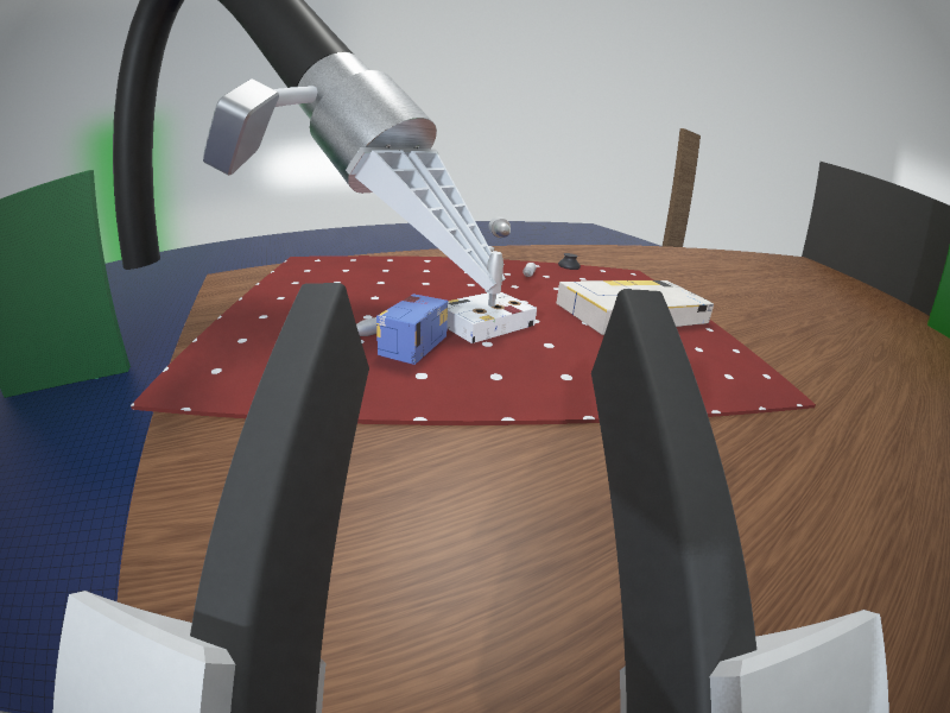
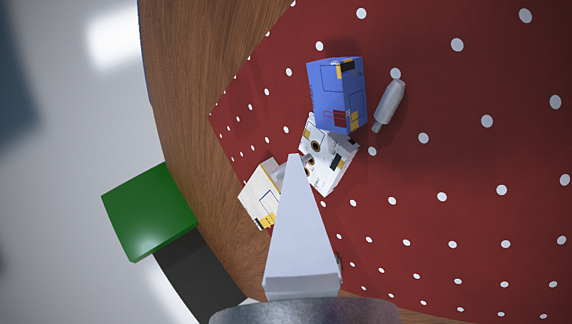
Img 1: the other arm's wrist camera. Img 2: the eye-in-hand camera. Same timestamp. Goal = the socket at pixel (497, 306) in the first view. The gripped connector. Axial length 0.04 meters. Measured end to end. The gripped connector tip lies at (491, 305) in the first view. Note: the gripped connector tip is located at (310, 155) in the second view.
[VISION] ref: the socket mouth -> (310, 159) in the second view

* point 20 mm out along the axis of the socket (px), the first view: (500, 280)
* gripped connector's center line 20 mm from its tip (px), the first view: (494, 279)
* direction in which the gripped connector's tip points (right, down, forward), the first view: [-0.07, 0.88, 0.47]
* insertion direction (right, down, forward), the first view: [-0.07, 0.88, 0.46]
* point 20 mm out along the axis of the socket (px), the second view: (293, 170)
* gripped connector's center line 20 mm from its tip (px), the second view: (292, 166)
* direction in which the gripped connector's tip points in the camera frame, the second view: [0.74, -0.43, 0.52]
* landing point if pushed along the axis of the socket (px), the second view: (311, 154)
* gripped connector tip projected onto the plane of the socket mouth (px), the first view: (491, 308)
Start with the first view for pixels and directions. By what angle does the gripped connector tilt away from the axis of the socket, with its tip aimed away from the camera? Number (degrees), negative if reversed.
+0.6
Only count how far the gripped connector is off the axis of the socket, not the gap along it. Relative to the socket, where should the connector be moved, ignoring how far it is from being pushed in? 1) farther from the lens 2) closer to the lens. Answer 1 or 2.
1
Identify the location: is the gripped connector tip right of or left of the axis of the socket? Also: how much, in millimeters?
4 mm left
